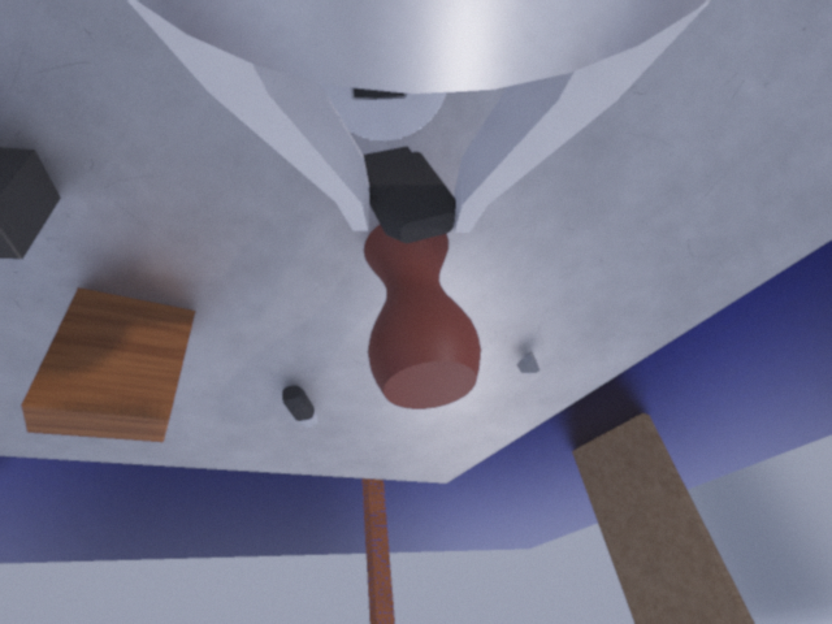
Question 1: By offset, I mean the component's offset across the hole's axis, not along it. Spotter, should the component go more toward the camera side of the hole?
Yes
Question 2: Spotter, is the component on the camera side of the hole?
No
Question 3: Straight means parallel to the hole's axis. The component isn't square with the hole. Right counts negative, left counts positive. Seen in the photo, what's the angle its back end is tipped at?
-14°
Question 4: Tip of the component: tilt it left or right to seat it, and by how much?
Right by 14°
